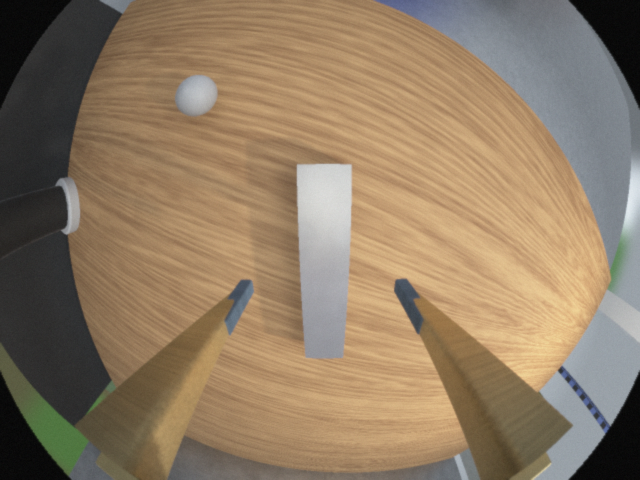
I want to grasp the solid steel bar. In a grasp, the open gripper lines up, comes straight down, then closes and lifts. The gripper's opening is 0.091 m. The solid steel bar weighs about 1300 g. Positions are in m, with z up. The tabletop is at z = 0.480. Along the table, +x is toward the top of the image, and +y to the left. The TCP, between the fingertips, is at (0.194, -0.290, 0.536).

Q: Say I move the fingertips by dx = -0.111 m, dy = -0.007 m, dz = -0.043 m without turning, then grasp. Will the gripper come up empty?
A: Yes

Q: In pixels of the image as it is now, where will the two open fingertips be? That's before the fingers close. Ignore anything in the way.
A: (286, 355) and (371, 354)

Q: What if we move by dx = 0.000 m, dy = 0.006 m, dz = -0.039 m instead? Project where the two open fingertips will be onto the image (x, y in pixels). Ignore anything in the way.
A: (260, 262) and (373, 262)

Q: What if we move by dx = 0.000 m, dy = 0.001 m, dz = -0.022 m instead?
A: (260, 271) and (384, 271)

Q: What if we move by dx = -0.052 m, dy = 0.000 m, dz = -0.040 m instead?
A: (273, 314) and (373, 313)
